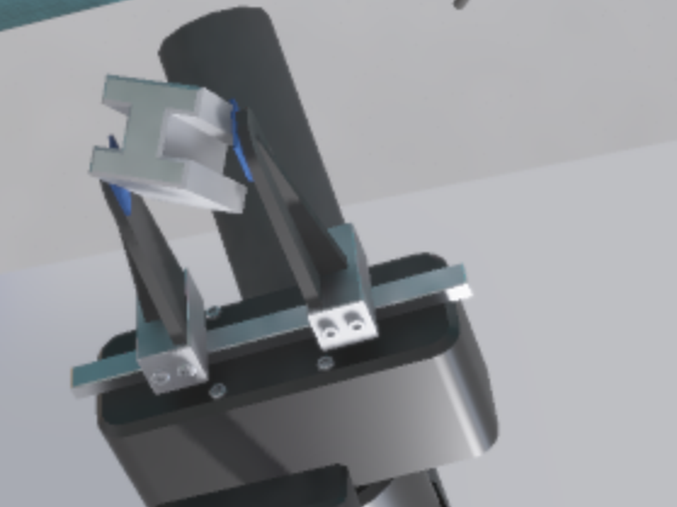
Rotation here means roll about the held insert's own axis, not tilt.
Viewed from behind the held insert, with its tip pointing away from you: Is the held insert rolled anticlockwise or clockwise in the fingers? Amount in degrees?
anticlockwise, 24 degrees
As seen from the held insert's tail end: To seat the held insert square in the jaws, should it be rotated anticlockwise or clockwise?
clockwise
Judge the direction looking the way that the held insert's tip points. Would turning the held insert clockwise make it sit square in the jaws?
yes
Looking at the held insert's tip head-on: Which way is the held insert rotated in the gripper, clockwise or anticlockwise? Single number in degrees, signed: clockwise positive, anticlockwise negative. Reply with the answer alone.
24
